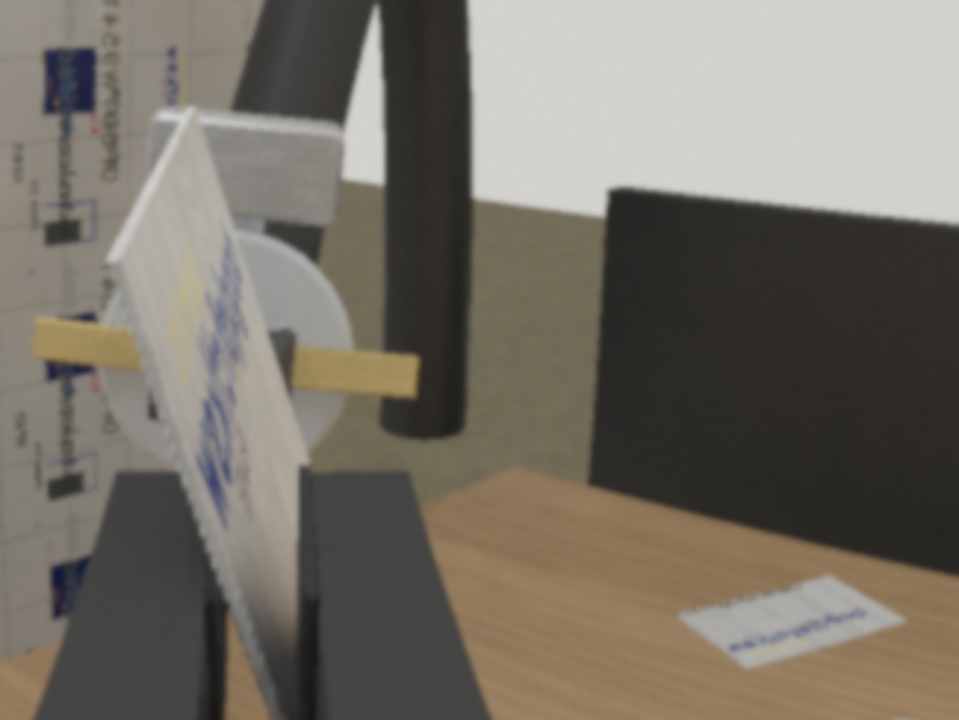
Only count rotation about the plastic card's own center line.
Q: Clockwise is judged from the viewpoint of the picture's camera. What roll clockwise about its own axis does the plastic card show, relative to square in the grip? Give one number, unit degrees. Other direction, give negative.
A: -17

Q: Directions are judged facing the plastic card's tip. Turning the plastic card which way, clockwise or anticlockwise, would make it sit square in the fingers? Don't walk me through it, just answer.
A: anticlockwise

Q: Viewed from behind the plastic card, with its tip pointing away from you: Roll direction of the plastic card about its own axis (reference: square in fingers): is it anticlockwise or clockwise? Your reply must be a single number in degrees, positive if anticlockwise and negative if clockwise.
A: +17

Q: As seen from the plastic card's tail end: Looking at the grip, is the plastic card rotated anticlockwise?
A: yes
